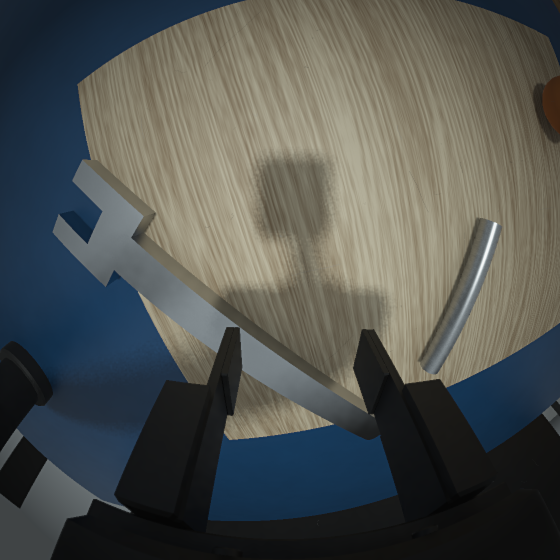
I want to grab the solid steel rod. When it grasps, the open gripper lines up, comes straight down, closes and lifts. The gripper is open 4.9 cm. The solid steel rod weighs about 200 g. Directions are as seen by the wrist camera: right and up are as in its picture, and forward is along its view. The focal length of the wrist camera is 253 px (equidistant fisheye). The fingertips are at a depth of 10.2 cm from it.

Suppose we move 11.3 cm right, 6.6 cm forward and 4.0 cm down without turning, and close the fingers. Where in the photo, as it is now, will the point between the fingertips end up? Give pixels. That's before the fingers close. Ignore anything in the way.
[431, 366]

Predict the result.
It's held firmly, and lifts cleanly.

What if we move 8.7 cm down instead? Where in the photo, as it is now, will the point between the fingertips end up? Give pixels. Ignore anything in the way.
[295, 495]

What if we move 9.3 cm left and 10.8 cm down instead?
[146, 496]

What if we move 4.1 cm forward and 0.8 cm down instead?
[294, 344]

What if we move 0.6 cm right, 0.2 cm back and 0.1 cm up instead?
[315, 348]

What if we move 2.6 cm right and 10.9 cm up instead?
[351, 116]

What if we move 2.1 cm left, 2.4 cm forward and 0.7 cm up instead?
[255, 323]

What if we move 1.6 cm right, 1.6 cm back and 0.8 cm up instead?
[349, 338]

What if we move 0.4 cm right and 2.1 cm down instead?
[309, 395]
